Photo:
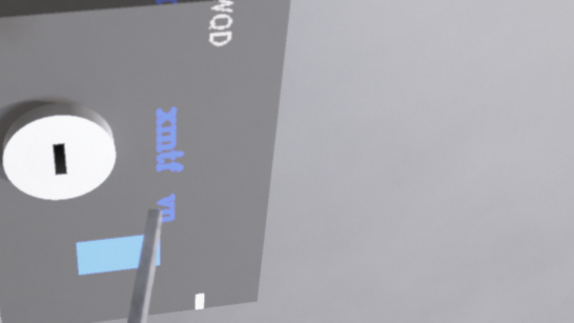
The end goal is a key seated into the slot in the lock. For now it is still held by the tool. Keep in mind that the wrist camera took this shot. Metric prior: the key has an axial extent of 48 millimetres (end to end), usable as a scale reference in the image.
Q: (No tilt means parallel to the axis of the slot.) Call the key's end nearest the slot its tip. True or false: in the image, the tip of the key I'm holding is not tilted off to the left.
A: True
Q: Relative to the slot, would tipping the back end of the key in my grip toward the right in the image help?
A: Yes
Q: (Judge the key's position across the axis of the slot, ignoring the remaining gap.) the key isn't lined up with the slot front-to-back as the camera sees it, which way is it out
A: forward, toward the camera
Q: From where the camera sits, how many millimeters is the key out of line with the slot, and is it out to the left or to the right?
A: 16.0 mm, to the right
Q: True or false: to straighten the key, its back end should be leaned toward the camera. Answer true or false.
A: false
